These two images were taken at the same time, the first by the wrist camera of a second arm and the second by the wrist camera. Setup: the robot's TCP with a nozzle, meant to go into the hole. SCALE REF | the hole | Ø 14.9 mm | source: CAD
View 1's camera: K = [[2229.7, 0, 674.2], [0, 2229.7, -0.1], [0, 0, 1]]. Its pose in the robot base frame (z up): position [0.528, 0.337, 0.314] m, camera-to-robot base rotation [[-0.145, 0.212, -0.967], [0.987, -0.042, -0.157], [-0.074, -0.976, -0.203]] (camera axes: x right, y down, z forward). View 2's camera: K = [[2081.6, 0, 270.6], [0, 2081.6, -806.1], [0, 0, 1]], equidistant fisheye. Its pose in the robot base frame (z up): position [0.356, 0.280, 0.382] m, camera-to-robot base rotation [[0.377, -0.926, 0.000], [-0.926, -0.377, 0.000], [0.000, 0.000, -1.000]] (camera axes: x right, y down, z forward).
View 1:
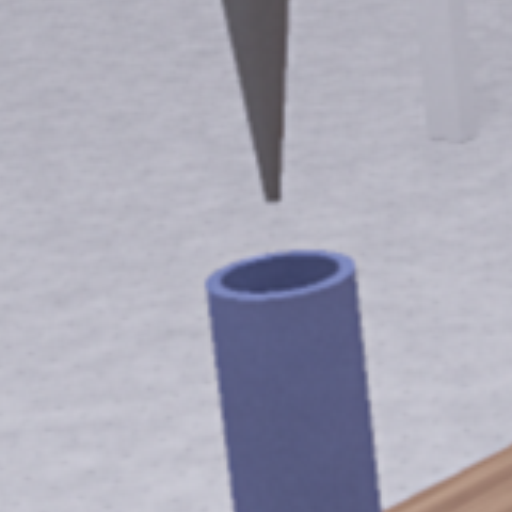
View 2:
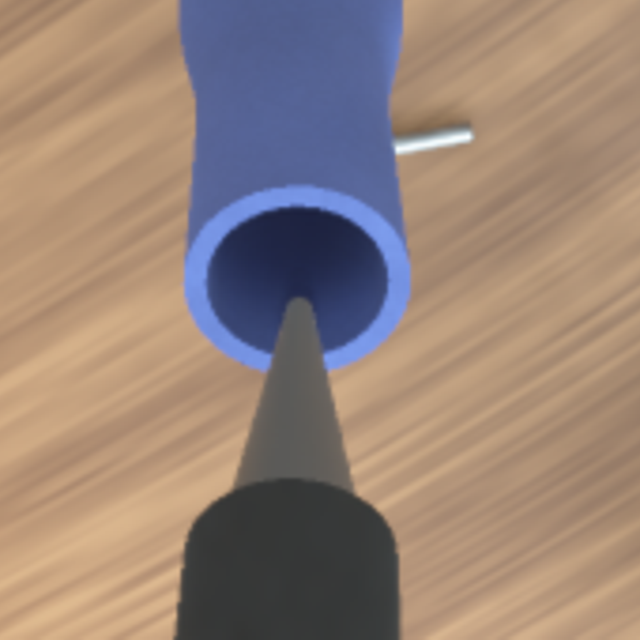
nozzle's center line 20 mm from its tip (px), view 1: [259, 40]
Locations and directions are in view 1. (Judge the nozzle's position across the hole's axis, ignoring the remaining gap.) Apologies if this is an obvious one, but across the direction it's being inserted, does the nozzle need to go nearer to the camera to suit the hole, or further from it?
further
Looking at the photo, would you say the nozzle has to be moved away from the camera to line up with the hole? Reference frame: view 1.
Yes
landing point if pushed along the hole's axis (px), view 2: [297, 245]
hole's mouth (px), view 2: [297, 283]
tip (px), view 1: [273, 201]
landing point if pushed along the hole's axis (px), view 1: [282, 282]
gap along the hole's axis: 10.3 mm
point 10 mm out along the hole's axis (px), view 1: [271, 196]
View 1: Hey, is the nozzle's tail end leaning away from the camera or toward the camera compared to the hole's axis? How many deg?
away, 1°
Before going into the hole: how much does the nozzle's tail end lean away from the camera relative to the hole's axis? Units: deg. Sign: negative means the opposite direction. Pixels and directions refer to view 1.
1
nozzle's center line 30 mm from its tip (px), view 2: [291, 541]
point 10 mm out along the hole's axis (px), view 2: [298, 344]
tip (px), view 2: [299, 308]
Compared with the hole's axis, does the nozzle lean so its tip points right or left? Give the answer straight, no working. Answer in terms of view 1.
left
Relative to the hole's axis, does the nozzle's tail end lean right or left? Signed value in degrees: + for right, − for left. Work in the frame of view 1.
2
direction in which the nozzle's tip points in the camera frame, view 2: [0.03, -0.02, 1.00]
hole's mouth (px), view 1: [280, 273]
